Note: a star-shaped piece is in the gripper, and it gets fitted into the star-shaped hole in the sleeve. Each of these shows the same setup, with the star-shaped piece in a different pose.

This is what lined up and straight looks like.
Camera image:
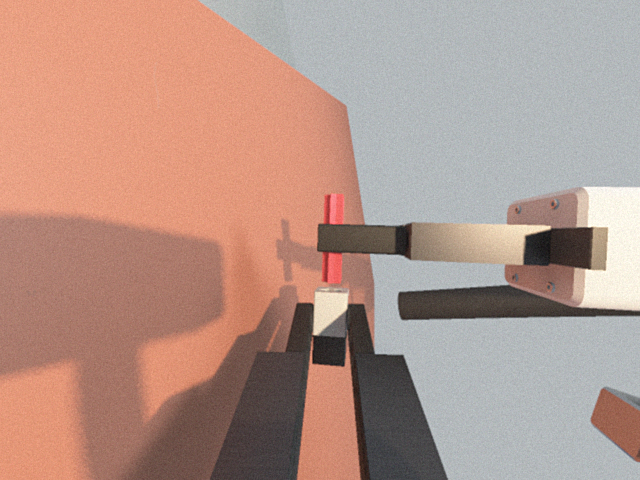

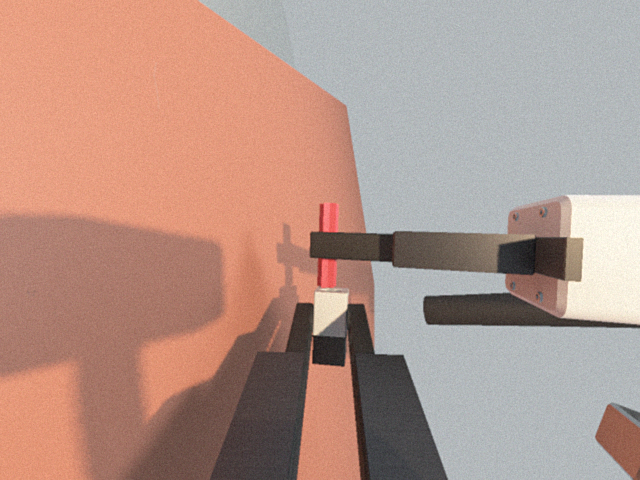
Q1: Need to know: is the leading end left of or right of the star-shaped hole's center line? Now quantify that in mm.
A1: 3.2 mm left
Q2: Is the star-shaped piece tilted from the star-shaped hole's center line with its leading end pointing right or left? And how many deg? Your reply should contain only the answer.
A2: 0°
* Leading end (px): (326, 286)
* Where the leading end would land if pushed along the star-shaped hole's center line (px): (326, 286)

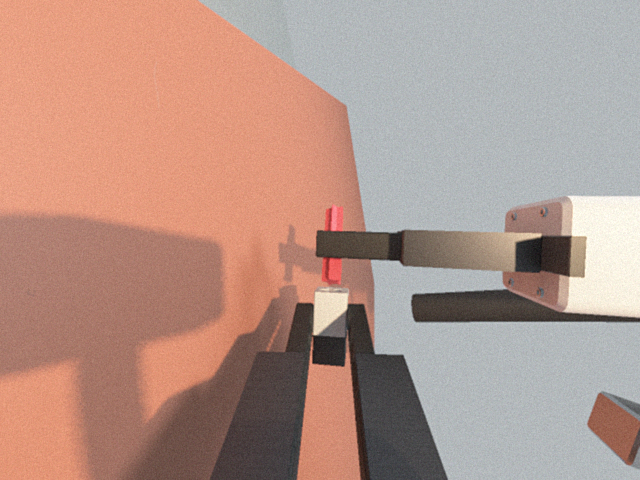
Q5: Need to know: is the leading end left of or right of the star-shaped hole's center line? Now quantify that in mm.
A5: 0.1 mm left
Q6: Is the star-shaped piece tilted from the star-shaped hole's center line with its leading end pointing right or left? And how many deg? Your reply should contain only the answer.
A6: 1° left
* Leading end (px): (332, 281)
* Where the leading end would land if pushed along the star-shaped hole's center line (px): (331, 290)

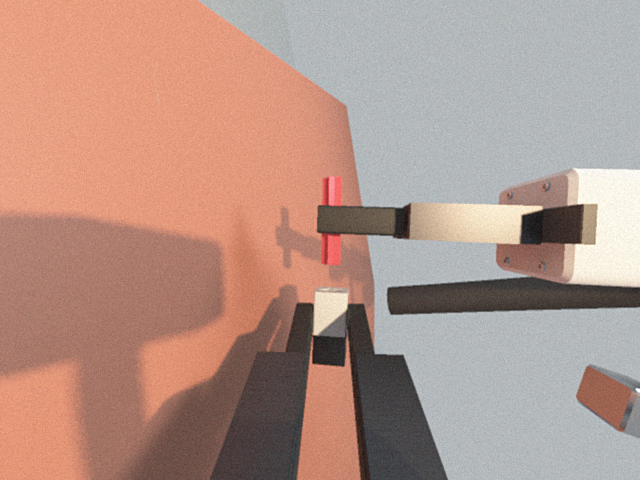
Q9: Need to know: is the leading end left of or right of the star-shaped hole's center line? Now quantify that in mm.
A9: 0.8 mm left
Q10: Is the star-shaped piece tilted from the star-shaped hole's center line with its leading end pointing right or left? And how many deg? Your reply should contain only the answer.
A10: 1° right
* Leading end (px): (331, 264)
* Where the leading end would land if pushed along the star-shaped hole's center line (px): (330, 289)

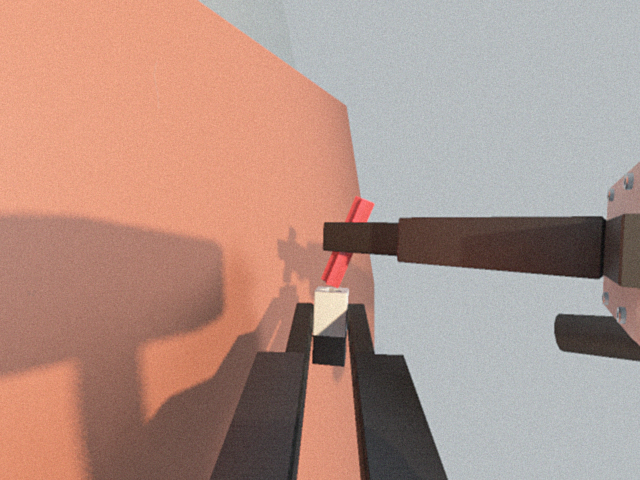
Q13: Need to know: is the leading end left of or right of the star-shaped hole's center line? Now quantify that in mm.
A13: 0.9 mm left
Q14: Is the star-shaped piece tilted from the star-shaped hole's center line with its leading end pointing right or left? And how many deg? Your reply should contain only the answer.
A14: 21° left
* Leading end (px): (330, 283)
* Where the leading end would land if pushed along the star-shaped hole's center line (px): (330, 291)

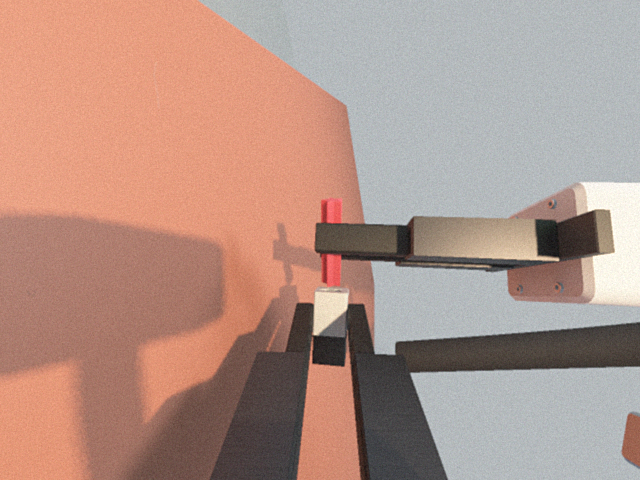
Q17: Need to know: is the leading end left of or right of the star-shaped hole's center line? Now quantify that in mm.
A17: 0.2 mm left
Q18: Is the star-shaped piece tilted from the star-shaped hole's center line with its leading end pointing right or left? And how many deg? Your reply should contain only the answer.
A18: 1° right
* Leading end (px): (331, 282)
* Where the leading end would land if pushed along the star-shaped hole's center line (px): (331, 288)

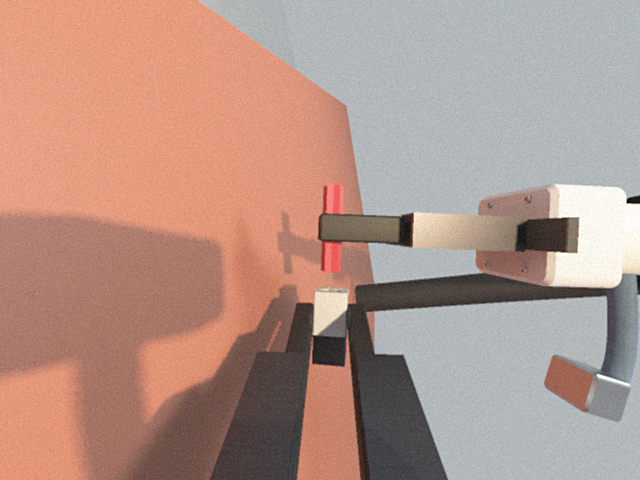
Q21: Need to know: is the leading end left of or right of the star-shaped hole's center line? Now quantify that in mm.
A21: 1.1 mm left
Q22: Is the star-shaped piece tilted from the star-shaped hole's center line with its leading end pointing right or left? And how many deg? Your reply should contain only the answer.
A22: 0°
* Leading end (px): (330, 271)
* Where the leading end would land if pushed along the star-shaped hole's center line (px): (330, 288)
